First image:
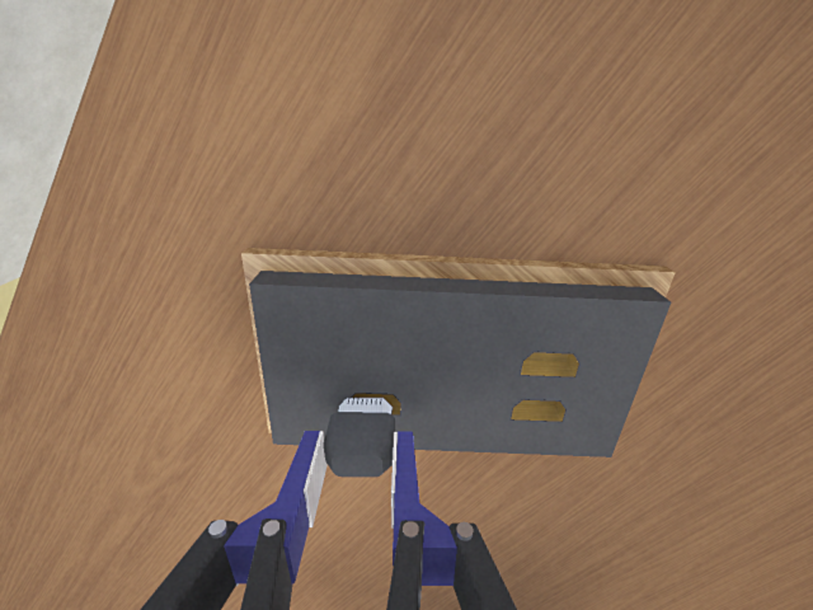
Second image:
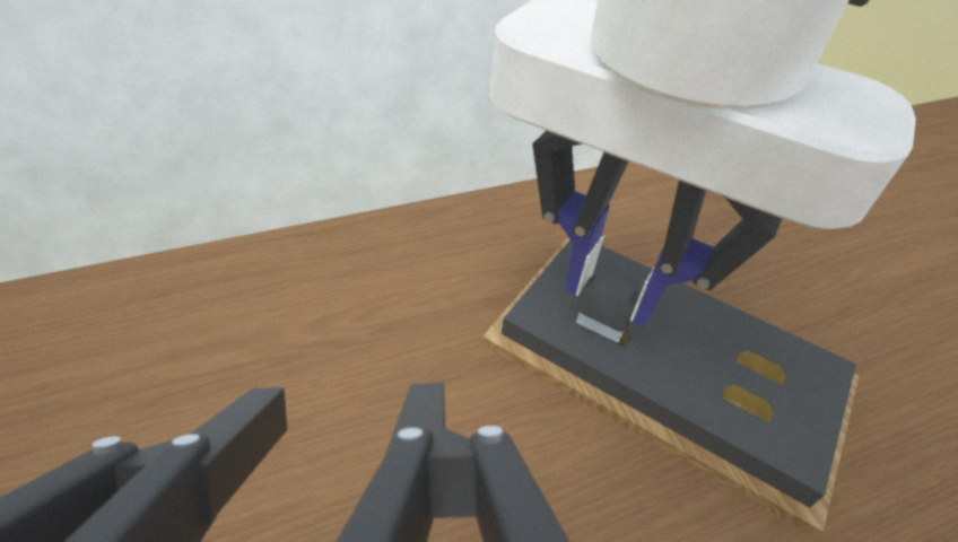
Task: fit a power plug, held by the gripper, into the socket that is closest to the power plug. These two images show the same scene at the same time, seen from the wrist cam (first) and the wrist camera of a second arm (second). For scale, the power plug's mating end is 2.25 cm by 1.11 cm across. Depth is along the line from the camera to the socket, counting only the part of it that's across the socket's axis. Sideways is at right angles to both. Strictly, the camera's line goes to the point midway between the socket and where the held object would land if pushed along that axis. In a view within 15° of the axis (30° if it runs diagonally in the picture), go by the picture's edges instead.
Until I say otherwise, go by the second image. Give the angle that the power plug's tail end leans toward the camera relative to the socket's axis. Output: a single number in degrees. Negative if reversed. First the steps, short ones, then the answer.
Leading end at [600, 325]
30 mm back along its center line: [613, 286]
If it were straight, that would be at [614, 285]
The difference has a component of 0.9 px toward the camera
At about 1.49 px/mm, that's 0.9 / 1.49 = 0.6 mm
Its tail end leans asin(0.6 / 30) = 1° that way, so its leading end points away from the camera
=> 1

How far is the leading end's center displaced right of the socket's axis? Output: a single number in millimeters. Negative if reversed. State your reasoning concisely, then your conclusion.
Leading end at [600, 325], socket at [607, 328]
Gap along the axis ≈ 1.2 mm
Pushed straight in, it lands at [600, 326]
Its miss has a component of 7.7 px left
Scale that way ≈ 2.02 px/mm
Offset = 7.7 / 2.02 = 3.8 mm
=> -3.8
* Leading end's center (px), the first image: [365, 407]
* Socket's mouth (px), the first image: [374, 404]
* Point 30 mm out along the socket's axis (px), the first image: [367, 459]
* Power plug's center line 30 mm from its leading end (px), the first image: [357, 465]
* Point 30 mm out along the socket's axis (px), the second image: [622, 289]
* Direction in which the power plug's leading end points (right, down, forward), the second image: [-0.05, 0.68, 0.73]
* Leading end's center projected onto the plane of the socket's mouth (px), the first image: [366, 406]

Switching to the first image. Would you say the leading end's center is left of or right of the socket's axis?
Left
